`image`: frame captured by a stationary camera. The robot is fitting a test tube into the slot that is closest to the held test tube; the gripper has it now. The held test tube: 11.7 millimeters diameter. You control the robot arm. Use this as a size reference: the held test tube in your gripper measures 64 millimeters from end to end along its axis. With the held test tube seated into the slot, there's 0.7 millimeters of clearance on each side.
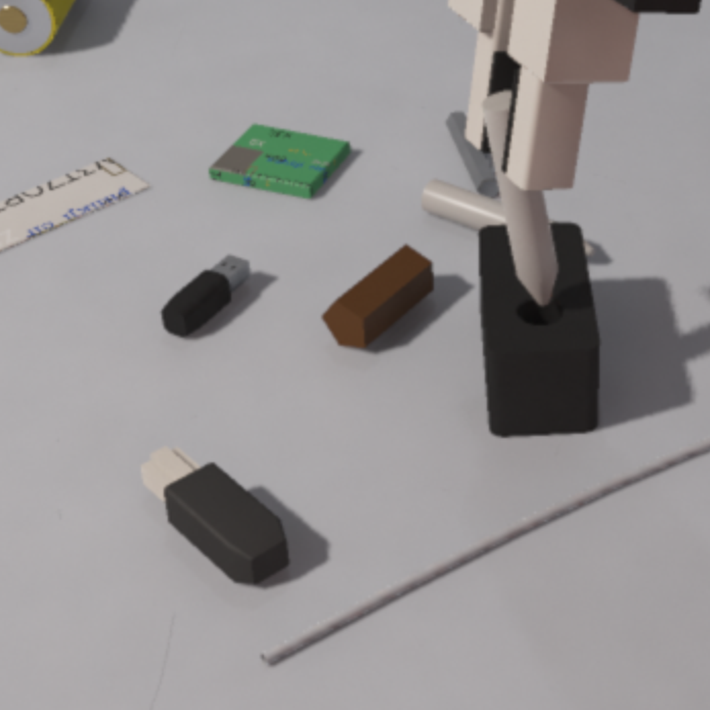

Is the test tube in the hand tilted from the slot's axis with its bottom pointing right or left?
right
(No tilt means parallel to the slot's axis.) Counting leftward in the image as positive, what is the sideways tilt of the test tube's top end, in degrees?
10°
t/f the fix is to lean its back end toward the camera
true
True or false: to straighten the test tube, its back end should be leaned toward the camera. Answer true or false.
true
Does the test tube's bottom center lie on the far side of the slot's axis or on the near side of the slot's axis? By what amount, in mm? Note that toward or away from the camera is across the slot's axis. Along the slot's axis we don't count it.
far side, 0.5 mm
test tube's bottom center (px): [543, 302]
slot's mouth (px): [540, 310]
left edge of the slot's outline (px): [517, 310]
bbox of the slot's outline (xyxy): [517, 297, 563, 324]
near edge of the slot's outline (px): [540, 324]
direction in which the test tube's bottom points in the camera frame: [0.15, 0.84, 0.51]
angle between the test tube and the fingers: 19°
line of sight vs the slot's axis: 54°
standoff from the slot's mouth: 2.5 mm
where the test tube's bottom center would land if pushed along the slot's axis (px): [543, 309]
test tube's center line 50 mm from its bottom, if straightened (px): [543, 151]
